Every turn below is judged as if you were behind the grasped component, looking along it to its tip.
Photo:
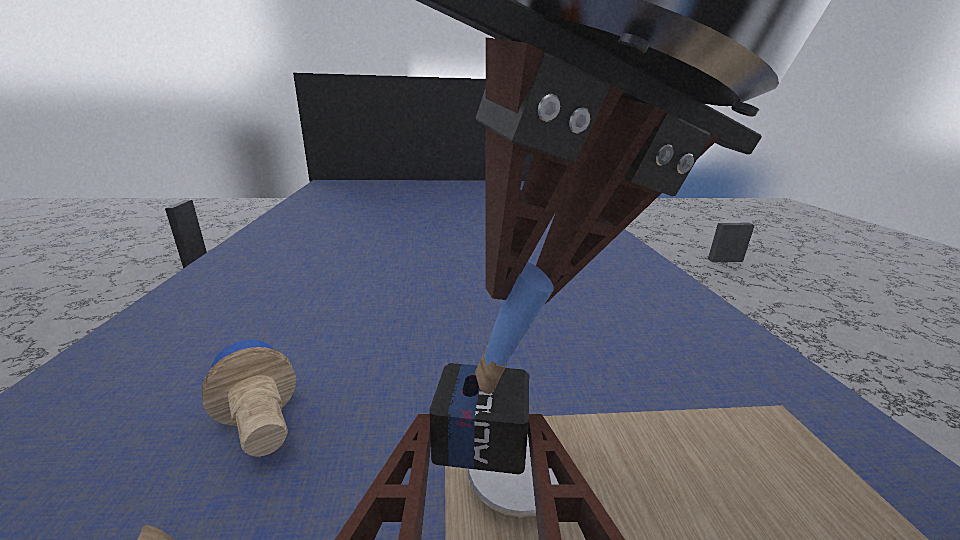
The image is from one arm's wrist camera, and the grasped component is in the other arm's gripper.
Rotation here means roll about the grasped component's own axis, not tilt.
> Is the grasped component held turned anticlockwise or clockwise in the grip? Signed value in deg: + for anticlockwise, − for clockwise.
-9.4
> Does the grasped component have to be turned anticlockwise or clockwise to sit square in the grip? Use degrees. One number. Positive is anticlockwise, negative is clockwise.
+9.4
